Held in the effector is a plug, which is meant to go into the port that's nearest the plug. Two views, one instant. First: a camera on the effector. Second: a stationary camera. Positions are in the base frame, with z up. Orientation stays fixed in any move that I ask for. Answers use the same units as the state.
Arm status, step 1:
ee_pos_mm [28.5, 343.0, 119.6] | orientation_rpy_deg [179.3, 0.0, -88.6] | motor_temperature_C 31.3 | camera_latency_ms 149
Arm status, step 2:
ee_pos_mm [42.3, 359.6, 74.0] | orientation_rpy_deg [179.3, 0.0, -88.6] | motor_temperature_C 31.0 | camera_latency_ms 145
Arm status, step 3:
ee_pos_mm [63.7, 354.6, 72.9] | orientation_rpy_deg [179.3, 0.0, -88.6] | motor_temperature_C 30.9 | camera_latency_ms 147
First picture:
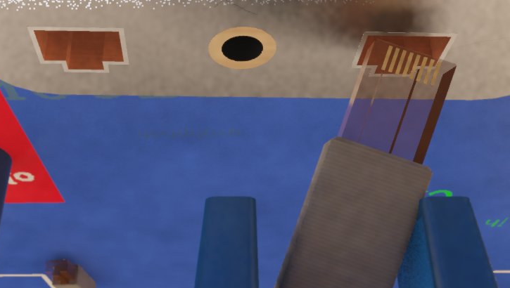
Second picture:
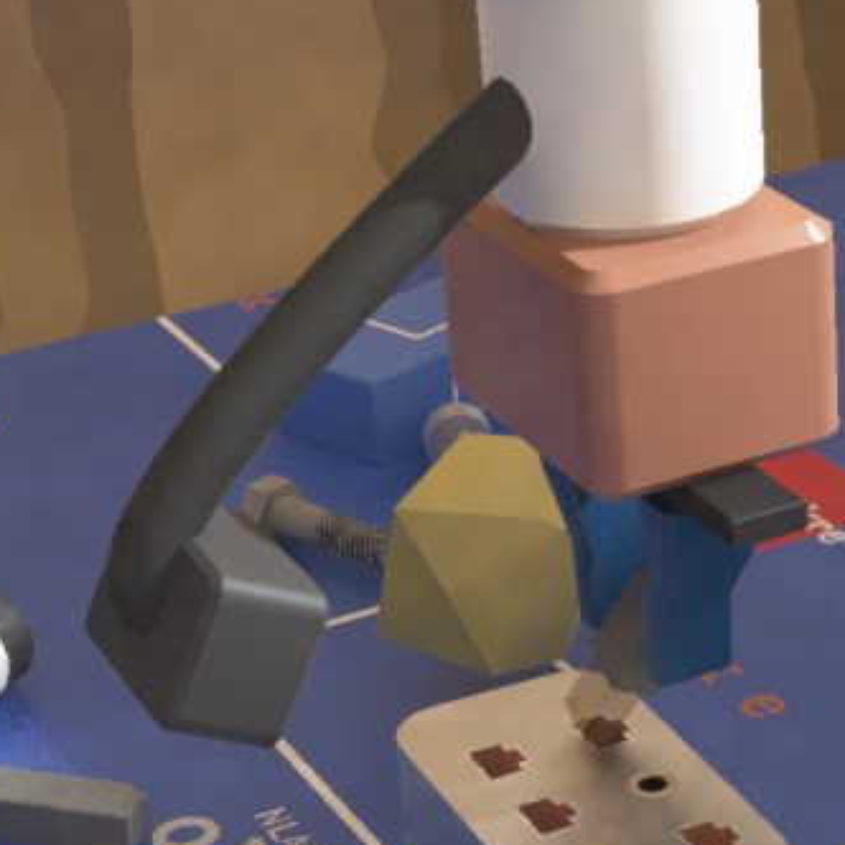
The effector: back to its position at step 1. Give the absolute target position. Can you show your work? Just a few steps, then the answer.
Now at [63.7, 354.6, 72.9]
Move by [-35.2, -11.6, 46.7]
x: 63.7 - 35.2 = 28.5
y: 354.6 - 11.6 = 343.0
z: 72.9 + 46.7 = 119.6
So: [28.5, 343.0, 119.6]
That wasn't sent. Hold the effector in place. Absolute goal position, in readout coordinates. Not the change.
[63.7, 354.6, 72.9]
